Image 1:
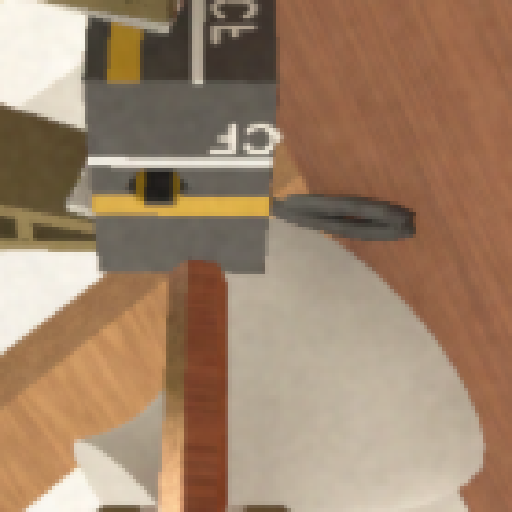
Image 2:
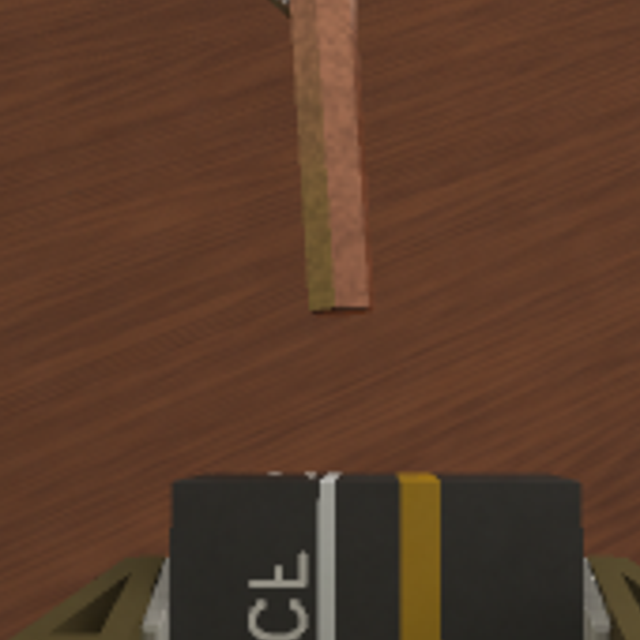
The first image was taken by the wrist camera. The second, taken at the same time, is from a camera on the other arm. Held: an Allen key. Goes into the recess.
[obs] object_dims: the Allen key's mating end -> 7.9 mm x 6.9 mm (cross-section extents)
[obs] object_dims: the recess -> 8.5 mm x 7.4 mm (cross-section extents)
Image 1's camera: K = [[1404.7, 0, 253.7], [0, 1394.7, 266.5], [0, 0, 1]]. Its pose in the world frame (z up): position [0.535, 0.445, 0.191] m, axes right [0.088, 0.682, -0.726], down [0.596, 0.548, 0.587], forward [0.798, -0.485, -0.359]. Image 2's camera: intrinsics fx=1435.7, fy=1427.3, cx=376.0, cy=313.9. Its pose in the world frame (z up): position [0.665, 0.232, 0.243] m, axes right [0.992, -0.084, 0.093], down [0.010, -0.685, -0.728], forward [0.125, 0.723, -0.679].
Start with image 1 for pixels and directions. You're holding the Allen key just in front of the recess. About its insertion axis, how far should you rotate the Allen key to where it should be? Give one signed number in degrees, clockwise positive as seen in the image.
-10°

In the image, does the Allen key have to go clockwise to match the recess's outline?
No.

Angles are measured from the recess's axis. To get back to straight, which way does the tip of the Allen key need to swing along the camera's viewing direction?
Toward the camera

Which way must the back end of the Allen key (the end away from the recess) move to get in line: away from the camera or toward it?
Away from the camera

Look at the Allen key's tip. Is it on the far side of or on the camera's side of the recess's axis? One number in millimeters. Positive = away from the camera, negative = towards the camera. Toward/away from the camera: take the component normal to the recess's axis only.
-4.4

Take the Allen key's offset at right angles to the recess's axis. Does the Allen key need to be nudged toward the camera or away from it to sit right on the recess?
Away from it
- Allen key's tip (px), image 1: (198, 274)
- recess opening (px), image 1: (157, 187)
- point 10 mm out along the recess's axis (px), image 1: (155, 243)
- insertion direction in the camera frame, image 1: [-0.02, -0.80, 0.60]
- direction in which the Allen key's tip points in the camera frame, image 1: [-0.01, -0.76, 0.65]
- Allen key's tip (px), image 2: (342, 313)
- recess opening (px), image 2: (380, 478)
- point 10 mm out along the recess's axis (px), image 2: (380, 387)
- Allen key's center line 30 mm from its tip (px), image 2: (326, 56)
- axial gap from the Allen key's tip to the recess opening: 18.6 mm
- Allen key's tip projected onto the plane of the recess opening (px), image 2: (342, 476)
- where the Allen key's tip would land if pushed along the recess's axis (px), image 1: (198, 168)
